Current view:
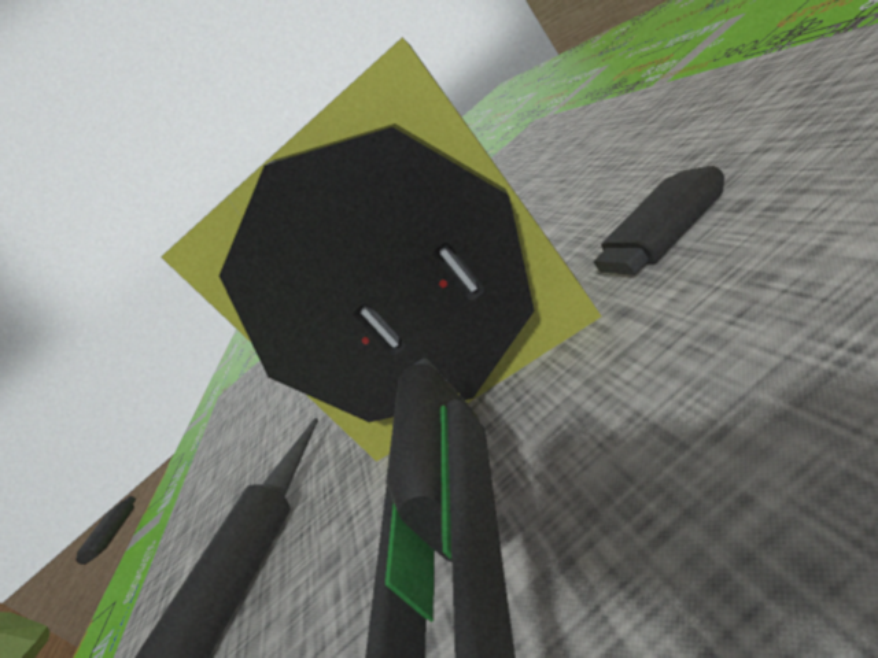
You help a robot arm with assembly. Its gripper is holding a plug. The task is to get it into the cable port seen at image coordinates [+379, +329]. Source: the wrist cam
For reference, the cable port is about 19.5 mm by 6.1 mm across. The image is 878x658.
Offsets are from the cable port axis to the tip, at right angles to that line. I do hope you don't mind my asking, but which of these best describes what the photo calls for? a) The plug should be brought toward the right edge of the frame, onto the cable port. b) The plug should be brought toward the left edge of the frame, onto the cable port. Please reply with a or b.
b

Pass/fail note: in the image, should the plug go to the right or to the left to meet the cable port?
To the left
